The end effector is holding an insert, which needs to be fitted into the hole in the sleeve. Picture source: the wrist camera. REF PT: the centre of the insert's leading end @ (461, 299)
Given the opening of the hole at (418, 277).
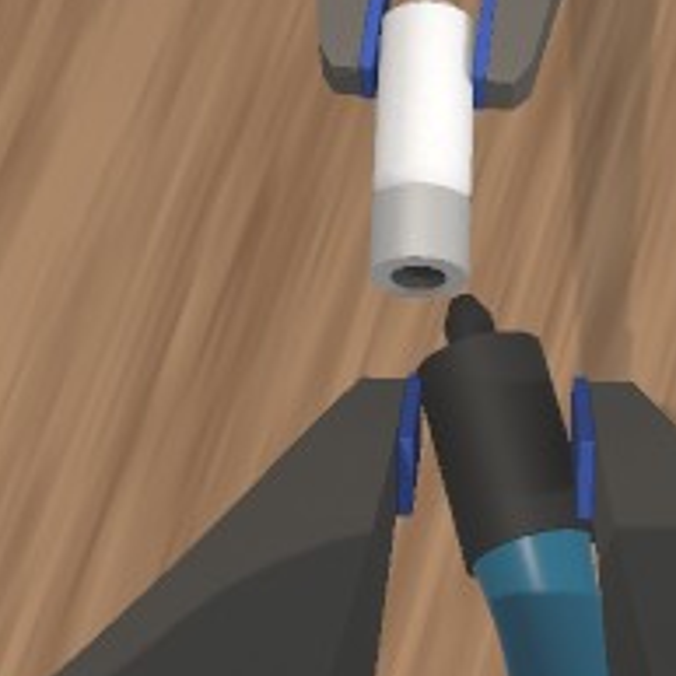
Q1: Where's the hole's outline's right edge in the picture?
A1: (445, 278)

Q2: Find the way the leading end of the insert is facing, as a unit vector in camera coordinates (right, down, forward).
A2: [-0.26, -0.86, 0.43]

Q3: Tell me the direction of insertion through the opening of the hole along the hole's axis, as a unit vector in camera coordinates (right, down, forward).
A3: [0.01, -0.89, 0.45]

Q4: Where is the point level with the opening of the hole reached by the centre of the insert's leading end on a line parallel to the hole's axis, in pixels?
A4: (461, 283)

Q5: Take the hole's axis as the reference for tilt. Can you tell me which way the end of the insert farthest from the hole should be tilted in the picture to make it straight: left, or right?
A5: Left

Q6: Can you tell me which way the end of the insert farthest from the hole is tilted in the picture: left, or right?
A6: Right

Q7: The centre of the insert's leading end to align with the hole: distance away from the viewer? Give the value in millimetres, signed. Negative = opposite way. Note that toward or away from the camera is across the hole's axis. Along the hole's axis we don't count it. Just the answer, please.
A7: -0.8

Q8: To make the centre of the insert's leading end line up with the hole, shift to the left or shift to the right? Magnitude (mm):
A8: 3.4 mm left

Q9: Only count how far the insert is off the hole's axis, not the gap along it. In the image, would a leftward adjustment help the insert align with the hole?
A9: Yes
